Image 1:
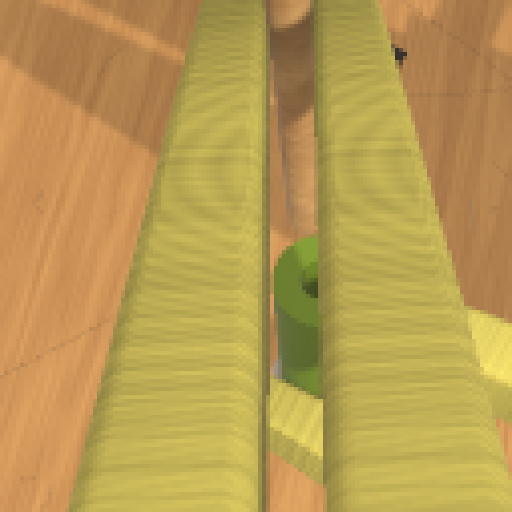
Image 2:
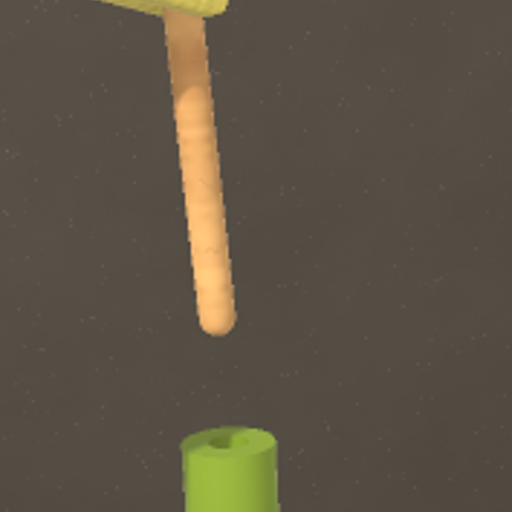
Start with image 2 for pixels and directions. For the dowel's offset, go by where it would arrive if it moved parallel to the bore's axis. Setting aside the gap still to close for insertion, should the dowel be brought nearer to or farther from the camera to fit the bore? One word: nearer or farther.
nearer

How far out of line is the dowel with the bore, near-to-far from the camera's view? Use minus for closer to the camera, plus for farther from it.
+1.1 mm

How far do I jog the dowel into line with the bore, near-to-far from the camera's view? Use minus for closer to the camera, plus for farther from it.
-1.1 mm

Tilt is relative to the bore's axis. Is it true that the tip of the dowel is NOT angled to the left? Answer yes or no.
yes

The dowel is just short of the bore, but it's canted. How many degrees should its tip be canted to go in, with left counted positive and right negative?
+3°
